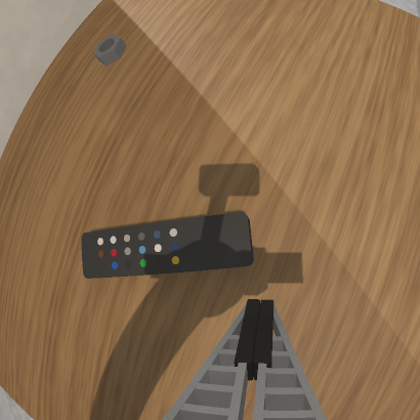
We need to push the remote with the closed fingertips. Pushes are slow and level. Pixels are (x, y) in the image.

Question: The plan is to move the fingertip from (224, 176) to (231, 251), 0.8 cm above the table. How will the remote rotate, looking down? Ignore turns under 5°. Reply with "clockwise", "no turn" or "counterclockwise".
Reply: clockwise

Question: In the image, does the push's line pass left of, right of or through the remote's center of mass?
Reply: Right of it

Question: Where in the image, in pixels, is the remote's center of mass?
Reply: (158, 249)

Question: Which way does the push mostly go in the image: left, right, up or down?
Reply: down
